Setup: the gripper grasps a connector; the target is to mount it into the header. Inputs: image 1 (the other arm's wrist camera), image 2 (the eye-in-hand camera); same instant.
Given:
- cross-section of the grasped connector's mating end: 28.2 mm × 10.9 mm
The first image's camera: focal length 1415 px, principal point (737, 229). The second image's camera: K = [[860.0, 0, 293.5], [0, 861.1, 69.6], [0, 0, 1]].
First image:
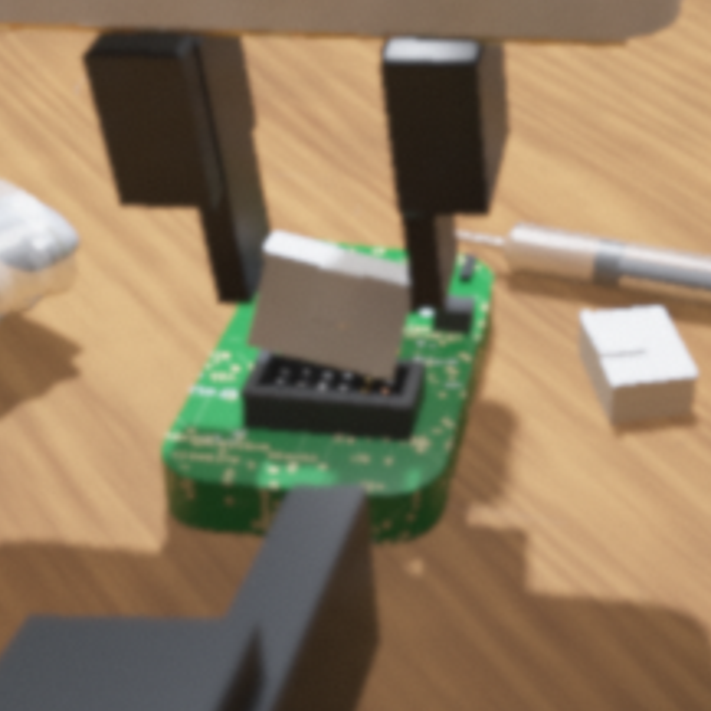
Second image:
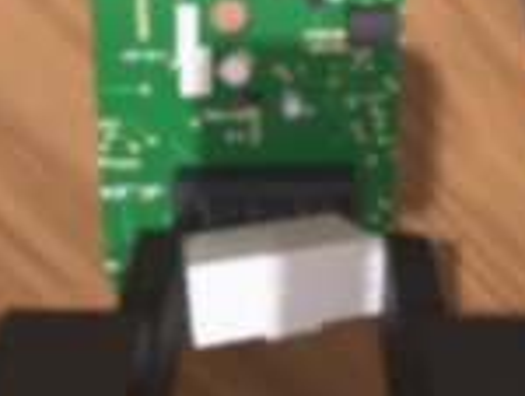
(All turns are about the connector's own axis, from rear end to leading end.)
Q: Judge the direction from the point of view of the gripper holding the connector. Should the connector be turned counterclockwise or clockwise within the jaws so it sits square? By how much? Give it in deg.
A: clockwise, 6°

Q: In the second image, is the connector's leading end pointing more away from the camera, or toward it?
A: away

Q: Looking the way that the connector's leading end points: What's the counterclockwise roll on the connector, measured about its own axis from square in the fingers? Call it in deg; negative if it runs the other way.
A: 6
